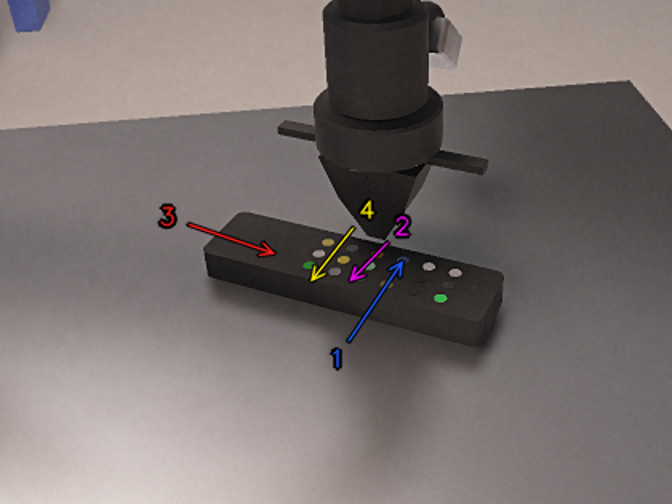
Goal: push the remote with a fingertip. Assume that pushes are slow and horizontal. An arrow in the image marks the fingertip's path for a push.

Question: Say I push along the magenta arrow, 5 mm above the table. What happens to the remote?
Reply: It slides along with almost no turn.
